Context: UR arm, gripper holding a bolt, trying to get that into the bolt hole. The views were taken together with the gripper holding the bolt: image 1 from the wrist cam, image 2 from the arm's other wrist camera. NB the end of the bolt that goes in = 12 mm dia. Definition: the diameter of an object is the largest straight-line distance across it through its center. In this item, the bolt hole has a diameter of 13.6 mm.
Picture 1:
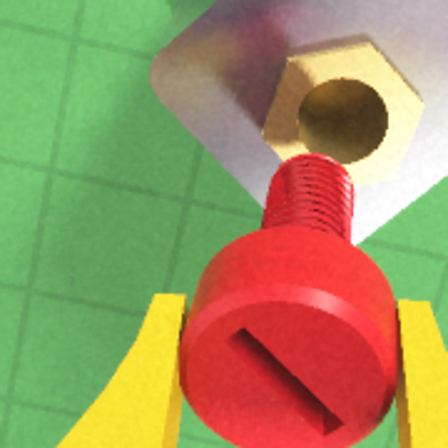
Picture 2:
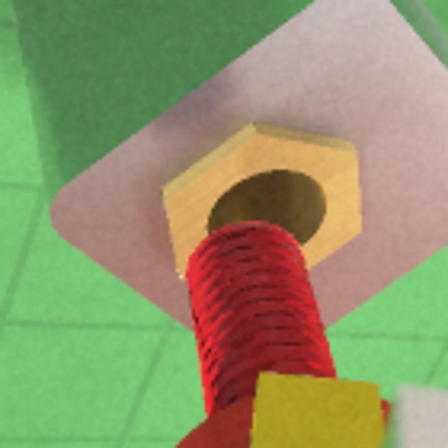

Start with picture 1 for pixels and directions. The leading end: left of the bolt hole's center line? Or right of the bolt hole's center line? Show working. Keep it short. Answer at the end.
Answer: Leading end at (312, 188), bolt hole at (342, 121)
Gap along the axis ≈ 11.4 mm
Pushed straight in, it lands at (309, 158)
Its miss has a component of 38.2 px left
Scale that way ≈ 6.77 px/mm
Offset = 38.2 / 6.77 = 5.6 mm
=> Left

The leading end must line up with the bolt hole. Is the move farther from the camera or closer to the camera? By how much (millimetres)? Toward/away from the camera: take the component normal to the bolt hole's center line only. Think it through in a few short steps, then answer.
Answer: Picture 1: leading end at (312, 188), bolt hole at (342, 121)
Picture 2: leading end at (245, 266), bolt hole at (267, 217)
Let g be the gap along the axis, d the offset away from picture 1's camera, and s the offset to the right in picture 1
s ≈ -5.6 mm
In picture 1 it looks 8.3 mm out along the axis: 0.34 g + 0.94 d + 0.05 s = 8.3
In picture 2 it looks 3.7 mm out along the axis: 0.72 g - 0.14 d + 0.68 s = 3.7
Solving: g = 11.4 mm, d = 5.0 mm
=> Closer, 5.0 mm

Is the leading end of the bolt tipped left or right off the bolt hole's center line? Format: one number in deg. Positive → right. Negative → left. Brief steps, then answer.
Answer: Leading end at (312, 188)
30 mm back along its center line: (293, 322)
If it were straight, that would be at (322, 296)
The difference has a component of 33.0 px left
At about 9.06 px/mm, that's 33.0 / 9.06 = 3.6 mm
Its tail end leans asin(3.6 / 30) = 7° that way, so its leading end points right
=> 7

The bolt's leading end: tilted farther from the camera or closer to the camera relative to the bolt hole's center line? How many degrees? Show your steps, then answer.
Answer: Leading end at (312, 188)
30 mm back along its center line: (293, 322)
If it were straight, that would be at (322, 296)
The difference has a component of 23.0 px farther from the camera
At about 8.0 px/mm, that's 23.0 / 8.0 = 2.9 mm
Its tail end leans asin(2.9 / 30) = 6° that way, so its leading end points closer to the camera
=> Closer, 6 degrees
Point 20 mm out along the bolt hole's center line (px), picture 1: (353, 173)
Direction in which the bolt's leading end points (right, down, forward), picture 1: [0.10, -0.44, 0.89]
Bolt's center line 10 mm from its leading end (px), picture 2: (259, 335)
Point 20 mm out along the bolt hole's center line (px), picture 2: (319, 356)
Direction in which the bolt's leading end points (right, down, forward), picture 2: [-0.20, -0.48, 0.85]
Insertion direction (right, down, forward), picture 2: [-0.30, -0.57, 0.77]
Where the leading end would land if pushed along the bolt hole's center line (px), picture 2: (219, 189)
